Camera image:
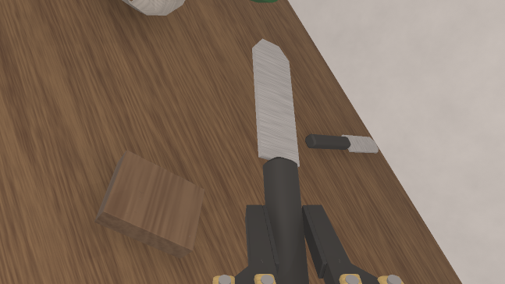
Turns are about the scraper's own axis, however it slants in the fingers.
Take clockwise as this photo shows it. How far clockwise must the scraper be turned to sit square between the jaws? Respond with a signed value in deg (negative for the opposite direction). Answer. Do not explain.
-31

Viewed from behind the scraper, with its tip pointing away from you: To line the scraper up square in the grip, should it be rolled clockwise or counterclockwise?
counterclockwise

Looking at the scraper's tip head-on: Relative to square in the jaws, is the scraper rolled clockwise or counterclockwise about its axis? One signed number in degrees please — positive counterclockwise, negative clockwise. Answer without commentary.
31
